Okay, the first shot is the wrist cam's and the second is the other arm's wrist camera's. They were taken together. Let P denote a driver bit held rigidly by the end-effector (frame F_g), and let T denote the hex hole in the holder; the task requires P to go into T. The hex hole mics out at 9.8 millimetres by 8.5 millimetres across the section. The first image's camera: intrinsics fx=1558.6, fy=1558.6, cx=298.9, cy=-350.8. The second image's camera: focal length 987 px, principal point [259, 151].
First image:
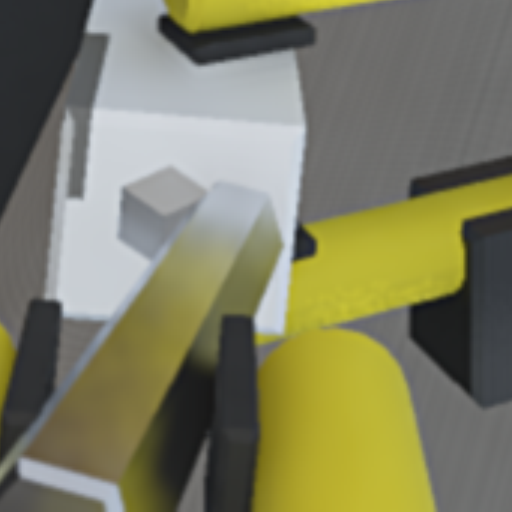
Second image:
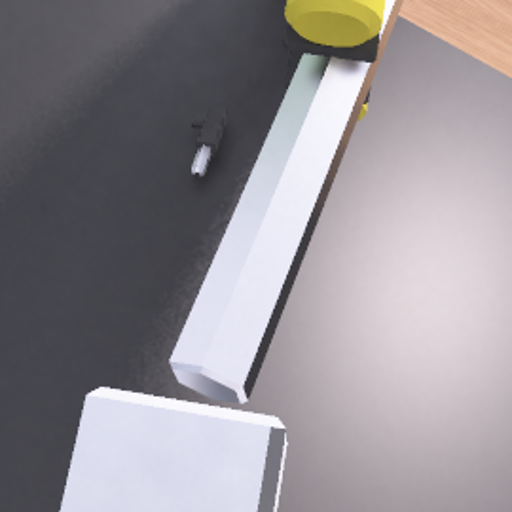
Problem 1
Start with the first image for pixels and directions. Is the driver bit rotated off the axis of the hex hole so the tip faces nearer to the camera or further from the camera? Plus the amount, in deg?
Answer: further, 12°
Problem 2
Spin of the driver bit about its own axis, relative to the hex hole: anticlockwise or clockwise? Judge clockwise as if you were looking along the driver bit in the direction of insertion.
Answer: anticlockwise
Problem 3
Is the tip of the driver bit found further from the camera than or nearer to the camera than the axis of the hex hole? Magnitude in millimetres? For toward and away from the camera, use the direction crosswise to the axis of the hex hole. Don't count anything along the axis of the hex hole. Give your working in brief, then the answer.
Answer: The first image: tip at [234, 231], hex hole at [165, 216]
The second image: tip at [206, 386], hex hole at [205, 415]
Let g be the gap along the axis, d the offset away from the first image's camera, and s the offset to the right in the first image
s ≈ 6.4 mm
In the first image it looks 0.9 mm out along the axis: 0.4 g + 0.92 d - 0.05 s = 0.9
In the second image it looks 2.8 mm out along the axis: 1.0 g + 0.09 s = 2.8
Solving: g = 2.2 mm, d = 0.4 mm
Answer: further, 0.4 mm
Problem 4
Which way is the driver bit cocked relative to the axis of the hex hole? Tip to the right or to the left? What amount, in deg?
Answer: right, 8°
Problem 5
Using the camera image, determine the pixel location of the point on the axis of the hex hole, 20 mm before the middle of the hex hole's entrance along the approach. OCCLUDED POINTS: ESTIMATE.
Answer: [156, 322]
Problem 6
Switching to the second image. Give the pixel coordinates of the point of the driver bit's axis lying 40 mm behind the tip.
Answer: [330, 86]
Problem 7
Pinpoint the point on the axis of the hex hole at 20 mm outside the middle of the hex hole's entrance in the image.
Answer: [237, 240]
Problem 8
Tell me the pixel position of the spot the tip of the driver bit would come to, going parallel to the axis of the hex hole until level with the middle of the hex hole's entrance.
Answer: [202, 408]
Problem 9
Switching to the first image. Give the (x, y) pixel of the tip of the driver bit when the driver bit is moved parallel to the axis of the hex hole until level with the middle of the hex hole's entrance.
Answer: [234, 220]
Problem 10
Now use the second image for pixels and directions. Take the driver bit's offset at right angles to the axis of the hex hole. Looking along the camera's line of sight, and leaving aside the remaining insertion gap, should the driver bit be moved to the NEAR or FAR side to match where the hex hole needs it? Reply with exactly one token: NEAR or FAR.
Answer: FAR
